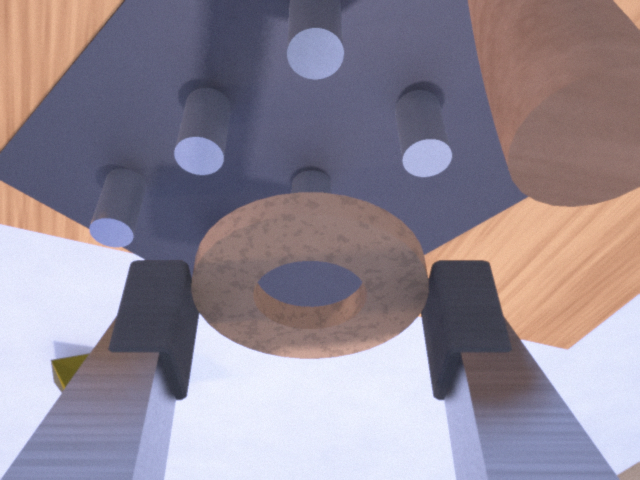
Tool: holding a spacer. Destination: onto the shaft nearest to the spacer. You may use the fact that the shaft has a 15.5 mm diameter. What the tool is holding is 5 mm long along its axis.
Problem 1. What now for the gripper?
It's lined up and straight, so guide it straight on.
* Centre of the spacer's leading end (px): (310, 274)
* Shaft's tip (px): (315, 54)
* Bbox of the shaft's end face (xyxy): [287, 28, 343, 79]
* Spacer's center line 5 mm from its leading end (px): (310, 296)
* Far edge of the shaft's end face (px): (315, 79)
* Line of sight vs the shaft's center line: 31°
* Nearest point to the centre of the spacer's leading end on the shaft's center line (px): (317, 275)
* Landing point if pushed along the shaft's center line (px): (310, 53)
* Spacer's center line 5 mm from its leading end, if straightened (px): (310, 296)
